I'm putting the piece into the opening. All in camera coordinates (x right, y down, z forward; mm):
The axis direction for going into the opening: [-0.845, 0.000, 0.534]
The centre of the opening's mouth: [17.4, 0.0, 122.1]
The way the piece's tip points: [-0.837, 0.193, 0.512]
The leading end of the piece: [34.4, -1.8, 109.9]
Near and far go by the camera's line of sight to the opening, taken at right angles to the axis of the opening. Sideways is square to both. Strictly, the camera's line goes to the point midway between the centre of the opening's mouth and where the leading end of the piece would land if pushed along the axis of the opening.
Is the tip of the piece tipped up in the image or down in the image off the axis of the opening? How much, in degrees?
Down, 11°
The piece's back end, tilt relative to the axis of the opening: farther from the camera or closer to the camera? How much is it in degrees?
Farther, 1°
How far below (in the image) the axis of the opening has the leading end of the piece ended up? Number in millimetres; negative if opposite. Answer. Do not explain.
-1.8
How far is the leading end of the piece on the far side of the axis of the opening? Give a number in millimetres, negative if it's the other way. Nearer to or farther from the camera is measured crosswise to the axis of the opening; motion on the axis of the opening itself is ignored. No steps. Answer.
-1.3
